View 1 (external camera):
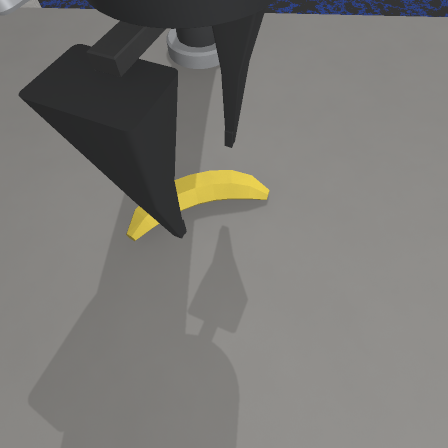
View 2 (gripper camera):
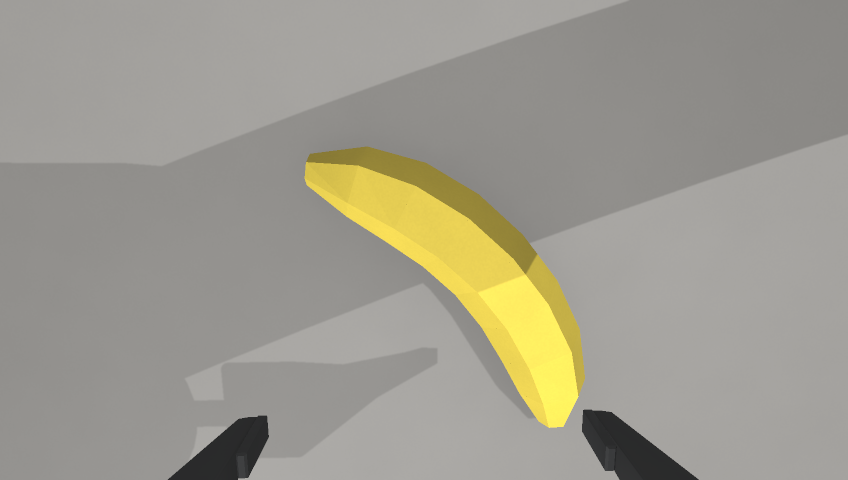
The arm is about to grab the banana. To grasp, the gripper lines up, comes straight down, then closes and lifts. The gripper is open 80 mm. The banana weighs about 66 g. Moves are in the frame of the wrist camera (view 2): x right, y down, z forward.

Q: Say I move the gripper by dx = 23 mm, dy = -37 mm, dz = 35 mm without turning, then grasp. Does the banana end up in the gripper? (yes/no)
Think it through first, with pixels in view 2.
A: Open fingertips: (374, 272) and (618, 269)
Their height above the table: 25 mm
Way in: clear.
The fingers overlap it by 3 mm from their tips.
They meet a corner or a slope.
That's too steep for friction to hold.
Answer: no
